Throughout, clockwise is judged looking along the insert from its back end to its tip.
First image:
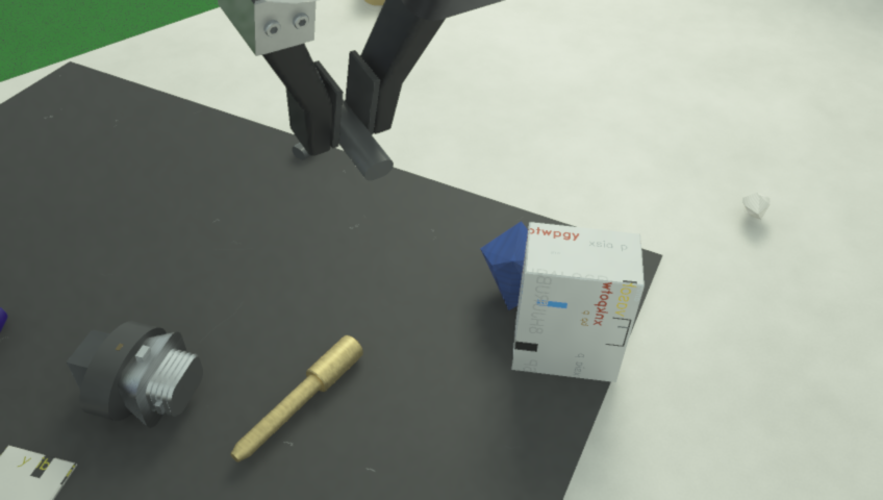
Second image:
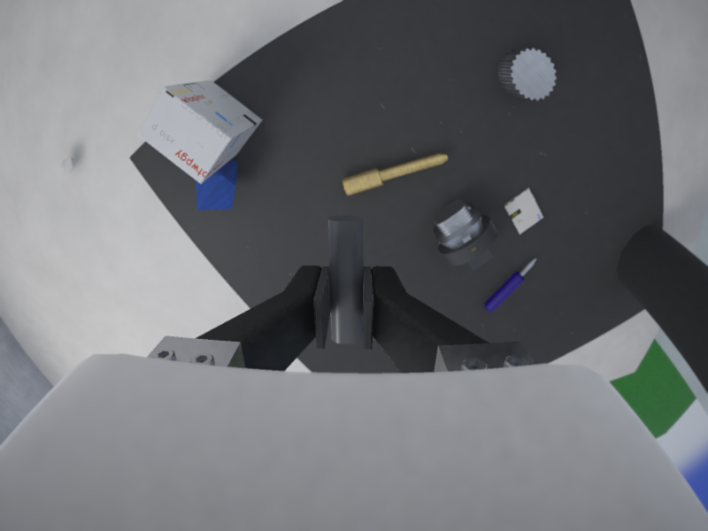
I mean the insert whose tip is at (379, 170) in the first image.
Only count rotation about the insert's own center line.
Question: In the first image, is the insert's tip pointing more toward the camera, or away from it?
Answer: toward

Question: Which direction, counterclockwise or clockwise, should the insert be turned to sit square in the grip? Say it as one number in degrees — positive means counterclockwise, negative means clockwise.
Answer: -1
